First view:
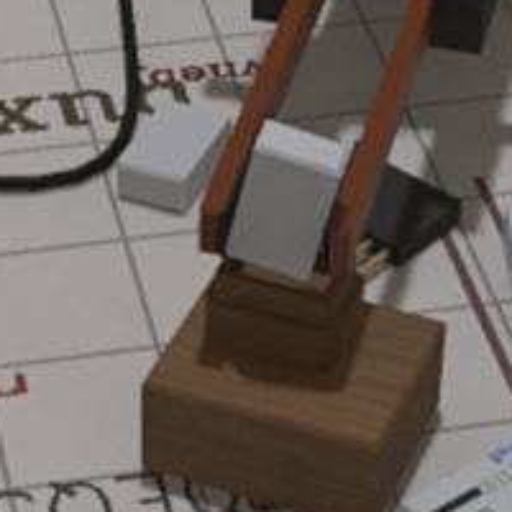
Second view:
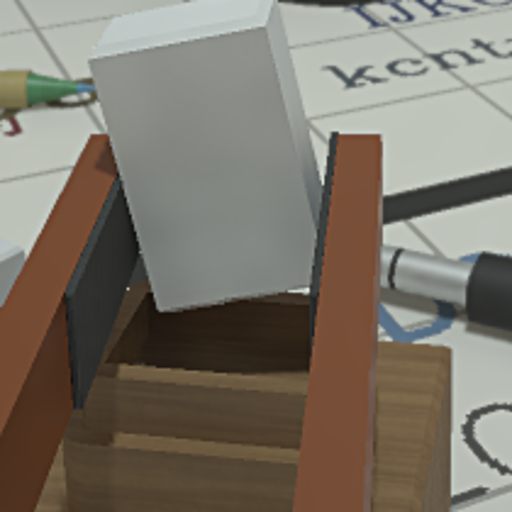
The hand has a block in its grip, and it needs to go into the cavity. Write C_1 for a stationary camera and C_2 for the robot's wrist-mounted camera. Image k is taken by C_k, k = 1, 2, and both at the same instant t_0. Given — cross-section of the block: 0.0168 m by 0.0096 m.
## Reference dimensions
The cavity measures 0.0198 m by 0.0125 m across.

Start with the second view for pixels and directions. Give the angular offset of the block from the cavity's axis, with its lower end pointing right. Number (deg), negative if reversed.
11.2

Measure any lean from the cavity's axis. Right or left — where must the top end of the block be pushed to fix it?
It must be pushed to the right.

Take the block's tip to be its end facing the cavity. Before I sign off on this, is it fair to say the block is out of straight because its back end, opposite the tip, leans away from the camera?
Yes

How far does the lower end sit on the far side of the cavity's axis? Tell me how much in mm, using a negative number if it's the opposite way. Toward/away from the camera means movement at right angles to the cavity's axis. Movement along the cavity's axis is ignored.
3

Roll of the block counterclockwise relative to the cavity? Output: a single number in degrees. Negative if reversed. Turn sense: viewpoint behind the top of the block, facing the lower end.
8.0
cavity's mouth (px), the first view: (286, 263)
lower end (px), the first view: (270, 255)
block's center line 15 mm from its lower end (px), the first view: (287, 198)
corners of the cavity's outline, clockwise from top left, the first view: (251, 233), (344, 257), (322, 294), (227, 269)
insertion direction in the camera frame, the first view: [-0.02, 0.75, 0.66]
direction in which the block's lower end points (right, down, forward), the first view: [-0.21, 0.70, 0.68]
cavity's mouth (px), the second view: (223, 334)
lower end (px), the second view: (250, 277)
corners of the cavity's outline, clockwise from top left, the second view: (146, 292), (334, 307), (308, 380), (104, 363)
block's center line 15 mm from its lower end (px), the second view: (215, 143)
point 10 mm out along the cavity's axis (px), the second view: (219, 243)
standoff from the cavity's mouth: 4 mm
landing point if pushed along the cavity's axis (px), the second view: (251, 314)
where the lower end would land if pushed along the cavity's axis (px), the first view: (270, 272)
